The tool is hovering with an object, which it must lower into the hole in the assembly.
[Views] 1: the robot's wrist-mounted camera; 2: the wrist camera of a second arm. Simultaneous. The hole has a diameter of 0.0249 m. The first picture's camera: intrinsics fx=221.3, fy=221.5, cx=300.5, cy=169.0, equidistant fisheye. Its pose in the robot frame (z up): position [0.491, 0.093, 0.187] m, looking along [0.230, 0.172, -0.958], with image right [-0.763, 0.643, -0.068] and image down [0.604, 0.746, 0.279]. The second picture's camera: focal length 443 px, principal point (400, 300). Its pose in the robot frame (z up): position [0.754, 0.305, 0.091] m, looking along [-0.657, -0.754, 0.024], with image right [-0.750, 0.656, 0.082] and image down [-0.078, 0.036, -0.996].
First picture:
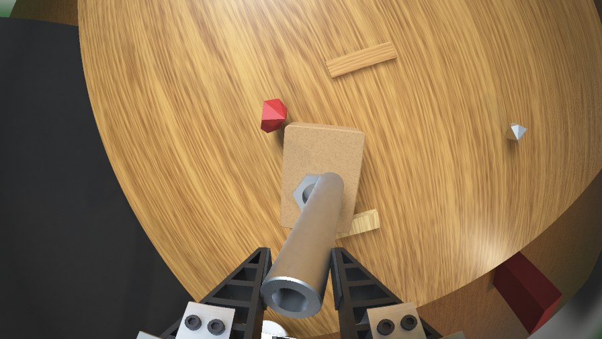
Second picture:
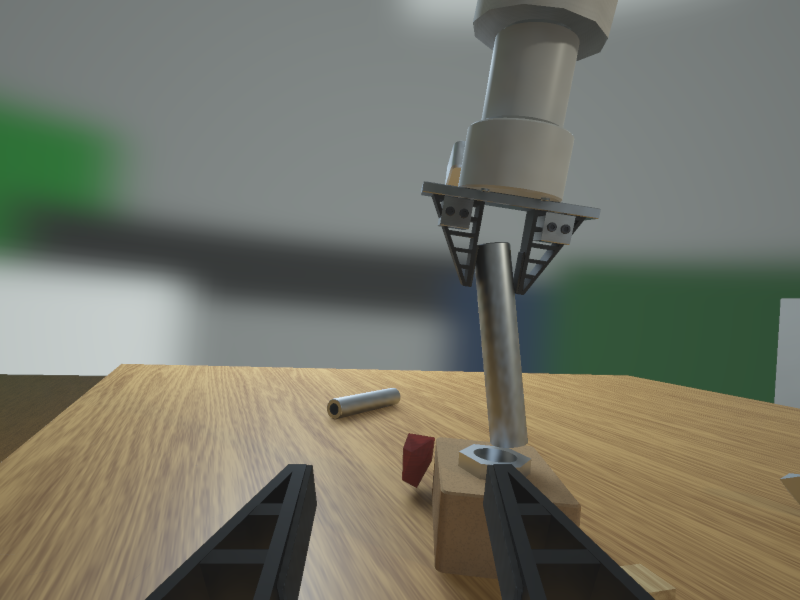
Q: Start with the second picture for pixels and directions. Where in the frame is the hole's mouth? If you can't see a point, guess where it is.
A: (495, 455)
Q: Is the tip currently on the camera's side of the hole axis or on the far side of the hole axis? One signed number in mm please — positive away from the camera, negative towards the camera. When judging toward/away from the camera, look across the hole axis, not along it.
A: 15.0
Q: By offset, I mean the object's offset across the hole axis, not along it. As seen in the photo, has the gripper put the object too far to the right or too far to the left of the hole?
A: It has put it too far to the right.
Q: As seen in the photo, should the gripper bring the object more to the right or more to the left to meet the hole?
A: It should bring it more to the left.
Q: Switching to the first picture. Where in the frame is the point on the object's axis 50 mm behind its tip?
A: (321, 212)
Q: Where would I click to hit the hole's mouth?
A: (316, 196)
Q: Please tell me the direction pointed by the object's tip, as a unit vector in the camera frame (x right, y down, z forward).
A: [0.23, -0.27, 0.94]
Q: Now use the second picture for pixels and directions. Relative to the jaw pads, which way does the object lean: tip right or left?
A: Right
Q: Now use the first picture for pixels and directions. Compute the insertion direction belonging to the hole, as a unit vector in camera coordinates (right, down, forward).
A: [0.07, -0.28, 0.96]
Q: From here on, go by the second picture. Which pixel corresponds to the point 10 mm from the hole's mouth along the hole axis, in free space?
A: (496, 437)
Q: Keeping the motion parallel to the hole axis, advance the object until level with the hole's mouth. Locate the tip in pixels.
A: (508, 449)
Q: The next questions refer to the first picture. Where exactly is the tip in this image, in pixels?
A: (330, 185)
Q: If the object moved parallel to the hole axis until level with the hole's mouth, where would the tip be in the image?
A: (330, 183)
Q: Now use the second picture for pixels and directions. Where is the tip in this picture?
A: (508, 442)
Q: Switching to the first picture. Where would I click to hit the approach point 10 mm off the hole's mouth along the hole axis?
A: (316, 201)
